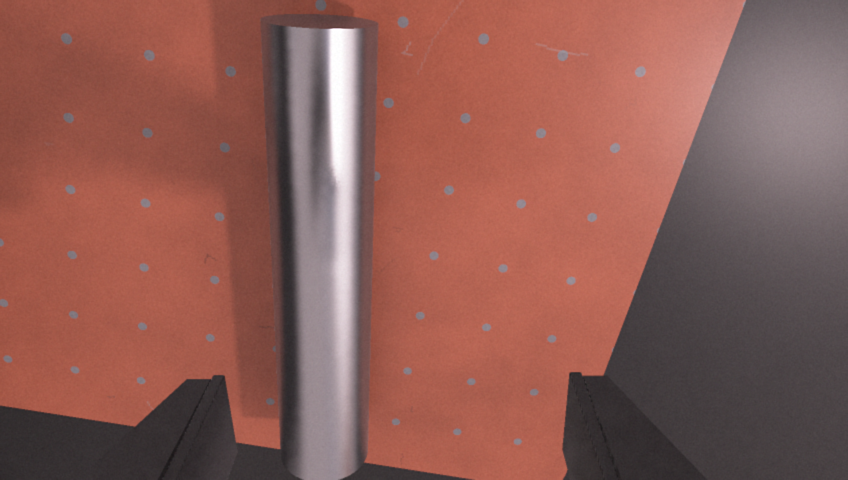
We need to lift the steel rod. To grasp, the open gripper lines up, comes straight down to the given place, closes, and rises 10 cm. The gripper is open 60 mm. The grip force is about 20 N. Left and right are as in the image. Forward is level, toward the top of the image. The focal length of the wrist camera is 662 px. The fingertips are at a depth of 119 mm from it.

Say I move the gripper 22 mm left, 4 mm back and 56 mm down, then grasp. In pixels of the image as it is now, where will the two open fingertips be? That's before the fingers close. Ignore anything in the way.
[209, 283] and [439, 280]

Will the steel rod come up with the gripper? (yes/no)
no

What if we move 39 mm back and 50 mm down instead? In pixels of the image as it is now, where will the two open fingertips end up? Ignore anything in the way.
[298, 408] and [517, 406]

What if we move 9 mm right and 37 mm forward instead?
[264, 228] and [646, 224]

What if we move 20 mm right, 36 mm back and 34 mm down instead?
[367, 437] and [608, 435]
